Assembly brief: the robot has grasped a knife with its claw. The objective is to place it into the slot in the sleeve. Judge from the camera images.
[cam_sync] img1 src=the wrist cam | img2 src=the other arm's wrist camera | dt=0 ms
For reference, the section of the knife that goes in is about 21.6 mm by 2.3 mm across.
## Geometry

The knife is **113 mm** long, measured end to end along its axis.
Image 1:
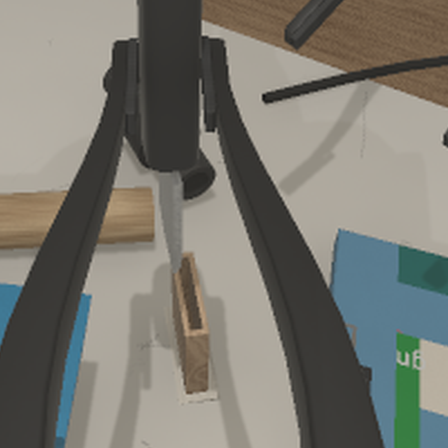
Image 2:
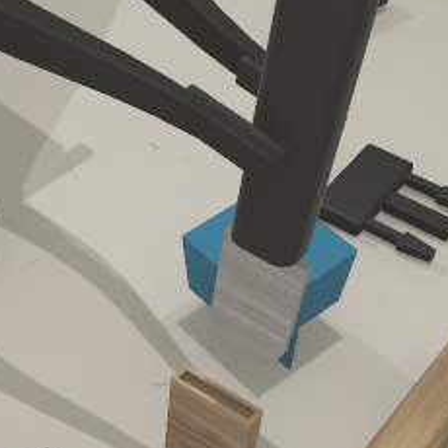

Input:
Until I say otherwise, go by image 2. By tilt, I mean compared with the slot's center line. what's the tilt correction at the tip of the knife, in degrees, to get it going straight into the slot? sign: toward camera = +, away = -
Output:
+3°
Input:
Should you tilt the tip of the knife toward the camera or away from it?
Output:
toward
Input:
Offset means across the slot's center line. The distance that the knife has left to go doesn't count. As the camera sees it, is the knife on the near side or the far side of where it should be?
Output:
the far side
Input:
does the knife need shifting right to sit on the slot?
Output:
no
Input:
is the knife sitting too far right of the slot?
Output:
yes
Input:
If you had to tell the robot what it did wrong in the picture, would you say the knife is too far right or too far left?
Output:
I'd say it's too far right.
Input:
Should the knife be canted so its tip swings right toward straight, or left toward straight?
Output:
Right
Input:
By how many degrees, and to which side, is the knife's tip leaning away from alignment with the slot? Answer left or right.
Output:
2 degrees, left
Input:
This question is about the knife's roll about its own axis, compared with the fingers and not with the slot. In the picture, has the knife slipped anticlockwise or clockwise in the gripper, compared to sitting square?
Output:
anticlockwise
